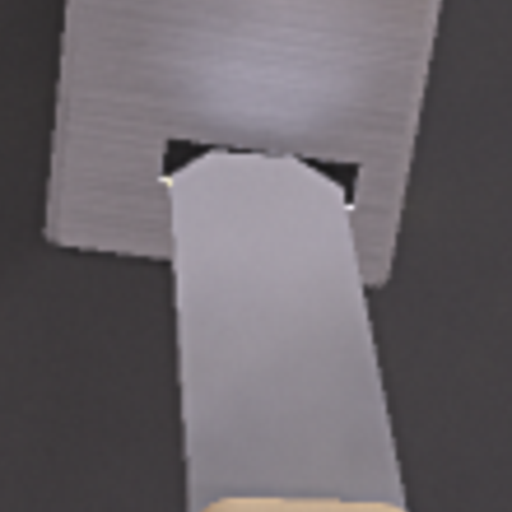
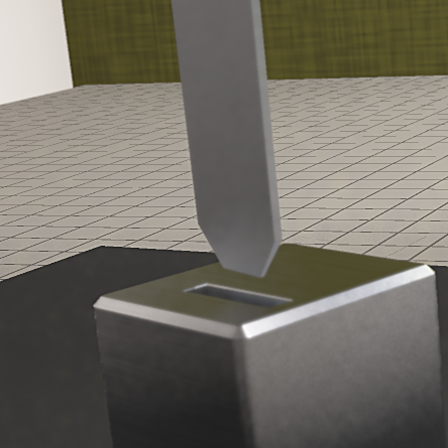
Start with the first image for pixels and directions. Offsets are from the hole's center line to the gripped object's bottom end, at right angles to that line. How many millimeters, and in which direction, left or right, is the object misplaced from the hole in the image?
1.1 mm, left
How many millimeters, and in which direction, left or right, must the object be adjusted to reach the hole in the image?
1.1 mm, right
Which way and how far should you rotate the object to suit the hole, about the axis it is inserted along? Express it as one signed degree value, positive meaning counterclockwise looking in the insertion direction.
-2°
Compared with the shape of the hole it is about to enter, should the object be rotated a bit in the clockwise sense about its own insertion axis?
Yes
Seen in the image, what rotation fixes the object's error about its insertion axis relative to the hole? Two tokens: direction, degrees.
clockwise 2
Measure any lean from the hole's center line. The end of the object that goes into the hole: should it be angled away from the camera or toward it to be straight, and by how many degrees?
Away from the camera, 4°
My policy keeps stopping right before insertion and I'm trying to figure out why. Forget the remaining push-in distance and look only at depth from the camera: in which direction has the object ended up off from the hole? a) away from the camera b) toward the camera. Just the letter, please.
b
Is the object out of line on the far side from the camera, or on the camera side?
On the camera side, 3.6 mm.
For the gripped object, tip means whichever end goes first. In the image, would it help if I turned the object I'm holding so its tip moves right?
Yes
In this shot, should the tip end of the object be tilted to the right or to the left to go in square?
It should be tilted to the right.
